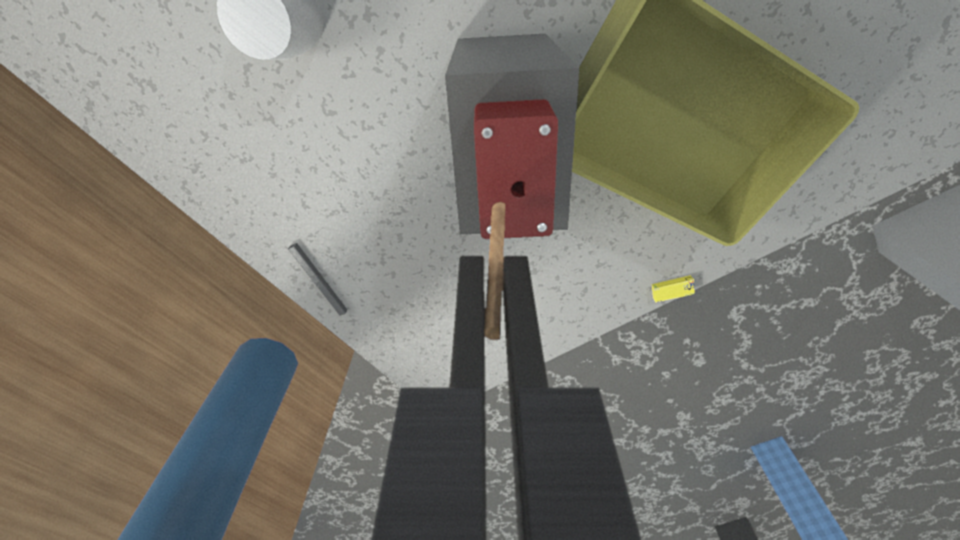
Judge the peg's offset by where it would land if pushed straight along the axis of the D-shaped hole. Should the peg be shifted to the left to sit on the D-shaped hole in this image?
No
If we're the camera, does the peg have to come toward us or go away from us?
toward us
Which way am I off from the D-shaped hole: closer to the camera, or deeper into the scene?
Deeper into the scene.
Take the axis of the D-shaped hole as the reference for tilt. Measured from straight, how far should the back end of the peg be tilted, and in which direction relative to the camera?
7°, toward the camera
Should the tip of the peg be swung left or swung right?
It should be swung left.
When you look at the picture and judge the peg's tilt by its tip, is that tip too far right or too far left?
The tip is too far right.
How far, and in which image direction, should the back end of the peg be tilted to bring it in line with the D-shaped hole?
4° to the right
